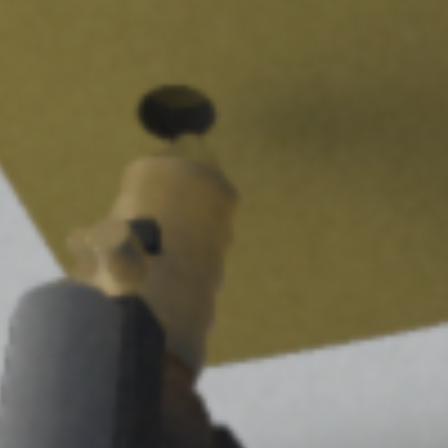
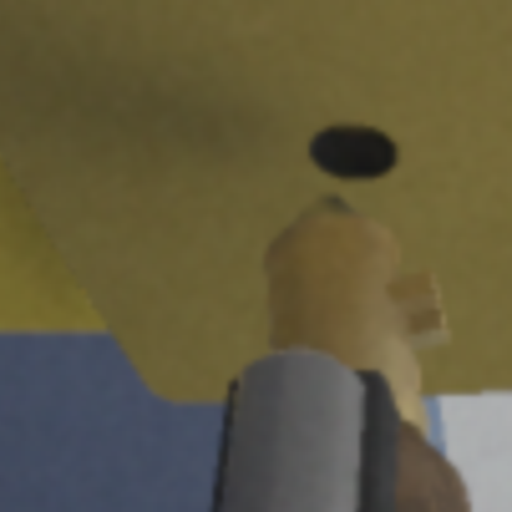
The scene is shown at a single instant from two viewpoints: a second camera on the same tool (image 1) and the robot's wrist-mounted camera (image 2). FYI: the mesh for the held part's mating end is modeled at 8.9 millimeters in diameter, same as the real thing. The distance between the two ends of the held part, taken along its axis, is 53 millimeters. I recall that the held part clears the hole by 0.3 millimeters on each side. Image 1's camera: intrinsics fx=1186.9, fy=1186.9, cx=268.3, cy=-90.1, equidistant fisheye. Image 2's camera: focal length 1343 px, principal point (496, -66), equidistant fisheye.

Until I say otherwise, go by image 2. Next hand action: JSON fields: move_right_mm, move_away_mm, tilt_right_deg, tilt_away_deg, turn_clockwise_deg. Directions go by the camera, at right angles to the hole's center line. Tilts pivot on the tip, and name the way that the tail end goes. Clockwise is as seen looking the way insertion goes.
{"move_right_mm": 2.3, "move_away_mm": -1.2, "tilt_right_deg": -9, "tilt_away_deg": 7, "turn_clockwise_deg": 0}
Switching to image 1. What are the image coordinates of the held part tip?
(193, 145)
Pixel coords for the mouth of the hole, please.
(176, 114)
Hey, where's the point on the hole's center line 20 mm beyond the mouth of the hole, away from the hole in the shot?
(167, 241)
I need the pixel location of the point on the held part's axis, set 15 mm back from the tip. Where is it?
(165, 253)
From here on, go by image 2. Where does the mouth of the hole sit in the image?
(353, 152)
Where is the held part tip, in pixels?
(325, 207)
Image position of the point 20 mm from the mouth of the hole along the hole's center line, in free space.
(338, 315)
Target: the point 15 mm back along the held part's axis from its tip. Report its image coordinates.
(339, 324)
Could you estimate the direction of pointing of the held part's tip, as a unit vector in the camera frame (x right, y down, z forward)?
[-0.17, -0.58, 0.79]
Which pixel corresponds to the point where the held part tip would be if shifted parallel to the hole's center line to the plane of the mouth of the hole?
(331, 157)
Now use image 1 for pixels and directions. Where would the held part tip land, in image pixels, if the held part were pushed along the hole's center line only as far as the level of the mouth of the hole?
(195, 106)
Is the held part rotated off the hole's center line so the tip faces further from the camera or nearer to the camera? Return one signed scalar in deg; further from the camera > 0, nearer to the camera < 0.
-7
